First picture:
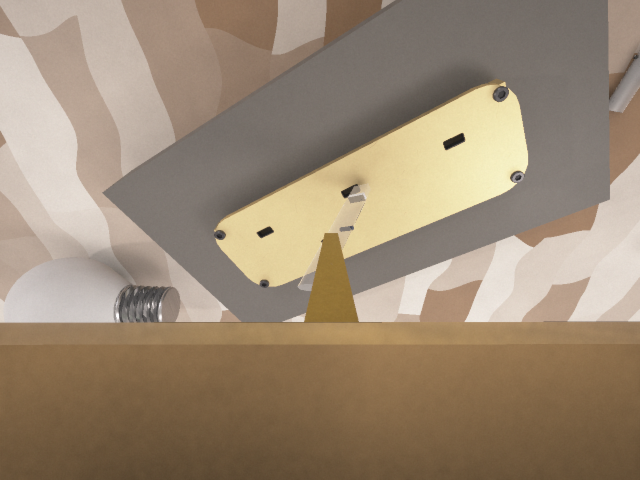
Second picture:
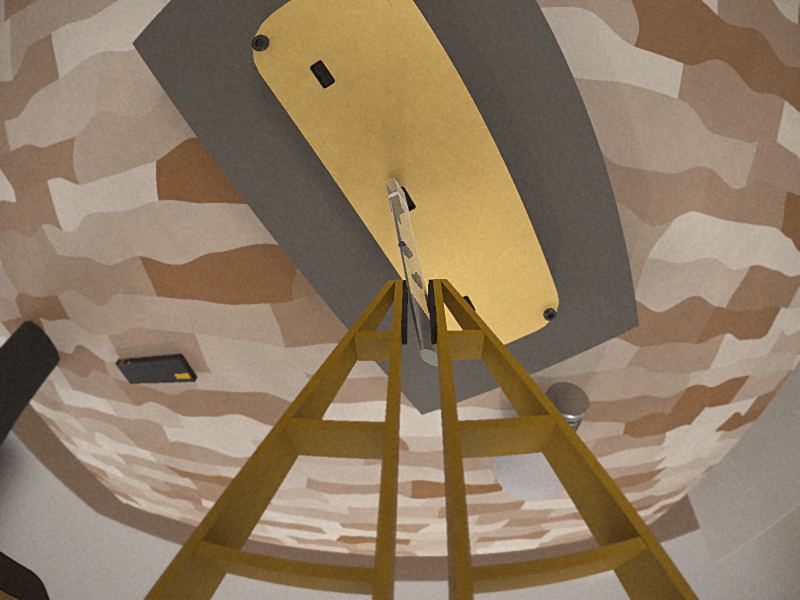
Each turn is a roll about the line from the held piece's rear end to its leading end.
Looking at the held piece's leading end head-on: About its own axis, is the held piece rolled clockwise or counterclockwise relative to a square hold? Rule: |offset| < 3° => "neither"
Clockwise
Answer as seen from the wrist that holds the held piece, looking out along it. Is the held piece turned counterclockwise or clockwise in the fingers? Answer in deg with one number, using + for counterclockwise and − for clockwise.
23
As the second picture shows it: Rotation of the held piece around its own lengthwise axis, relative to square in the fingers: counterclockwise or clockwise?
Counterclockwise
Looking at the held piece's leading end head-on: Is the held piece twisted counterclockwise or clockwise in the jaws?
Clockwise
